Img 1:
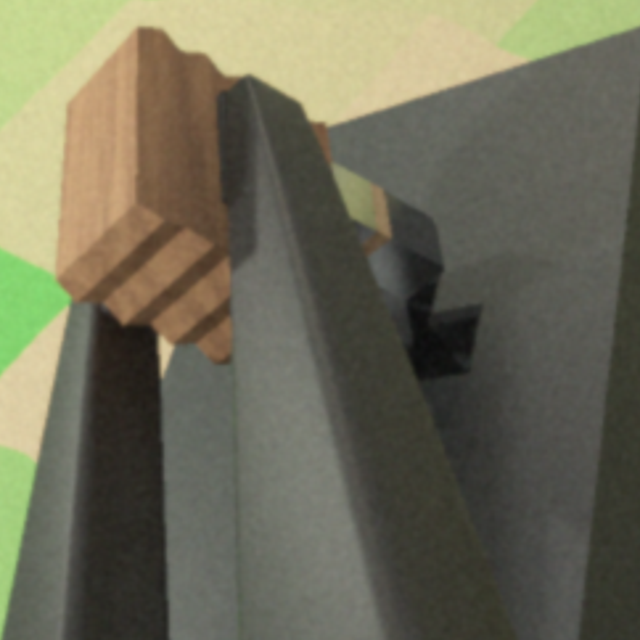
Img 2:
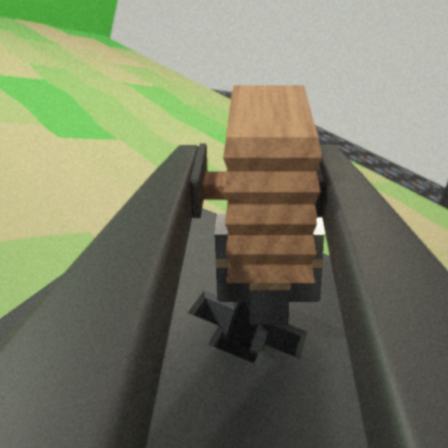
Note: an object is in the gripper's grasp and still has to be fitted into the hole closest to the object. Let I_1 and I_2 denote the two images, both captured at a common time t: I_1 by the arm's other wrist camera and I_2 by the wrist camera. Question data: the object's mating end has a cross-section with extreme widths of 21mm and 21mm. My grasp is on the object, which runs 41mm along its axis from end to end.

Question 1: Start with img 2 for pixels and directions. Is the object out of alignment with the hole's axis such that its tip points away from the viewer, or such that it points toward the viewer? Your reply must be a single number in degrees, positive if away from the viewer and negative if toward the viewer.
12

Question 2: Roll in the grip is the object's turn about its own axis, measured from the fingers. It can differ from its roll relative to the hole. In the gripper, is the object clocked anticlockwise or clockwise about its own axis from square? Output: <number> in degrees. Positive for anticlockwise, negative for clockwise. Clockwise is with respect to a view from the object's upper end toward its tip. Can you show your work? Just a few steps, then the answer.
Across its tip, its midline runs from (220, 291) to (315, 291)
Square in the fingers, that would run from (220, 291) to (315, 291)
So it's rolled about 0°
Final answer: 0

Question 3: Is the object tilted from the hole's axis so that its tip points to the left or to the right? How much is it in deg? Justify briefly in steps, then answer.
Tip at (268, 291)
30 mm back along its center line: (269, 161)
If it were straight, that would be at (312, 159)
The difference has a component of 38.7 px to the left
At about 5.27 px/mm, that's 38.7 / 5.27 = 7.3 mm
Its upper end leans asin(7.3 / 30) = 14° that way, so its tip points to the right
Final answer: Right, 14°

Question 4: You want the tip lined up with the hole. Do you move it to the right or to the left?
Left

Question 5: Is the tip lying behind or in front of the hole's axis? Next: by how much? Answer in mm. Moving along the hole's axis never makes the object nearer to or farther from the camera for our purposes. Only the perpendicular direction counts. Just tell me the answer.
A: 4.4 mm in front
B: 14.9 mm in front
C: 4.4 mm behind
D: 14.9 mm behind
C

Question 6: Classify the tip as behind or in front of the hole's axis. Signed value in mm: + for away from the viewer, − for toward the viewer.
4.4

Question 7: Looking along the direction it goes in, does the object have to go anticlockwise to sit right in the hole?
No
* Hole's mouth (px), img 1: (388, 353)
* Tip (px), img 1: (380, 292)
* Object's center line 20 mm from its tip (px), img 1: (249, 225)
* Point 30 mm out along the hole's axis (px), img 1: (244, 190)
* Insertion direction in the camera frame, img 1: [0.60, 0.64, 0.47]
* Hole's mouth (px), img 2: (248, 322)
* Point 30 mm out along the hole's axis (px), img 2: (292, 190)
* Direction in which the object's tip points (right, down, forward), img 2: [0.00, 0.91, 0.42]
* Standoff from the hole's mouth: 5.8 mm
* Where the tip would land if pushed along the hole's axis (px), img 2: (260, 314)
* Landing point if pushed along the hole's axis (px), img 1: (405, 321)

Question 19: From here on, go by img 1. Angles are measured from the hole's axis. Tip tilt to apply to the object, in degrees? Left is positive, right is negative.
+18°

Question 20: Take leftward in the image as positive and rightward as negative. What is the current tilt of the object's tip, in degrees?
-18°

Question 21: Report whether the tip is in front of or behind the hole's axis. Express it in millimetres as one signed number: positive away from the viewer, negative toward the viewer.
2.3
